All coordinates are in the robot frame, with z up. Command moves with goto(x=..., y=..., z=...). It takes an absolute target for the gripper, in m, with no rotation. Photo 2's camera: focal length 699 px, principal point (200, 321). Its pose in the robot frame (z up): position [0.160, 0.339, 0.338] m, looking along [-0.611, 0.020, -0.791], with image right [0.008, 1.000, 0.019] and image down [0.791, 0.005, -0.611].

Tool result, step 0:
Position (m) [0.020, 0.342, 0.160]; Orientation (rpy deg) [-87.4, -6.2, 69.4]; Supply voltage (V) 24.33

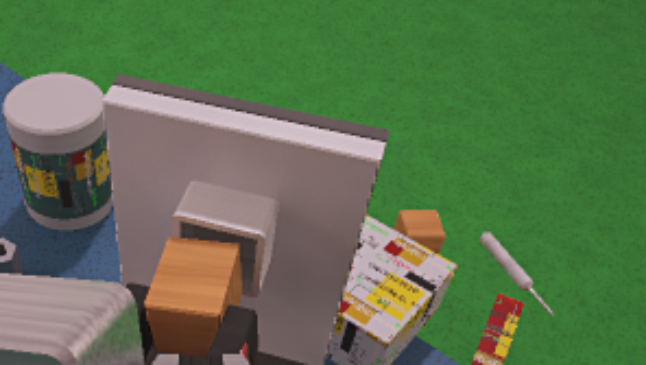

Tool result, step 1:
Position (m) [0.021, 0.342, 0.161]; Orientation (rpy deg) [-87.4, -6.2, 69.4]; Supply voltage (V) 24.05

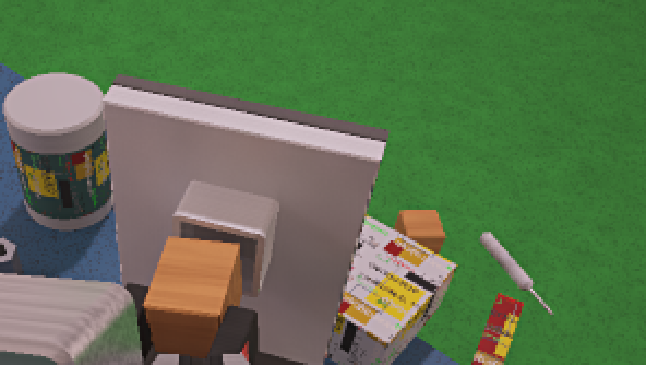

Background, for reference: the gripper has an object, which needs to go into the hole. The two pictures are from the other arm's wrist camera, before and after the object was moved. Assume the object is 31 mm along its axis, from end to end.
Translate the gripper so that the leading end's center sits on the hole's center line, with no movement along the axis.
goto(x=0.022, y=0.345, z=0.162)
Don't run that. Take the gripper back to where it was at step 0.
goto(x=0.020, y=0.342, z=0.160)
